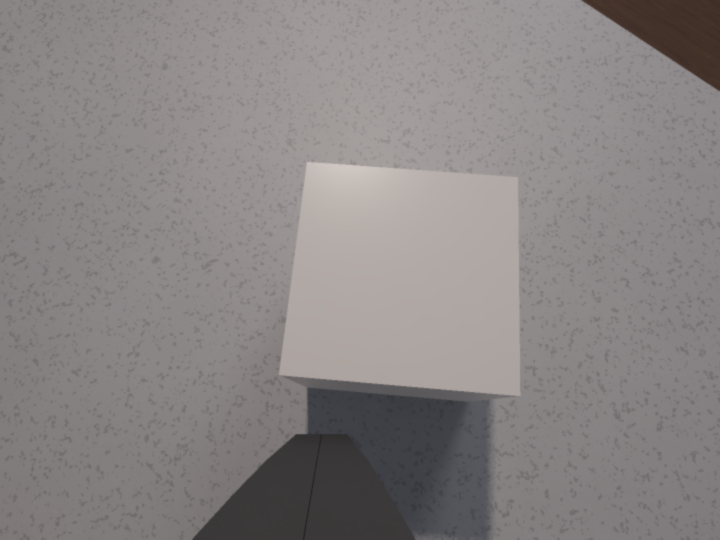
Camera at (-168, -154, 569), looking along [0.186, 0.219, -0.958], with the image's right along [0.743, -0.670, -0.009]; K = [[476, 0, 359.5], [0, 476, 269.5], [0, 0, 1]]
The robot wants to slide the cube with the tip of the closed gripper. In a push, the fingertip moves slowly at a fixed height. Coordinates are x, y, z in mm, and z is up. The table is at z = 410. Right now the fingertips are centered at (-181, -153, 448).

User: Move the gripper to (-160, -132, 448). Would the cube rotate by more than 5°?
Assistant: Yes.

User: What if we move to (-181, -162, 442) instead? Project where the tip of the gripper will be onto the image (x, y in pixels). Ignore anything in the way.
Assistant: (349, 473)

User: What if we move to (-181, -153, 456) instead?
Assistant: (319, 447)

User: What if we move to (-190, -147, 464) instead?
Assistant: (262, 461)
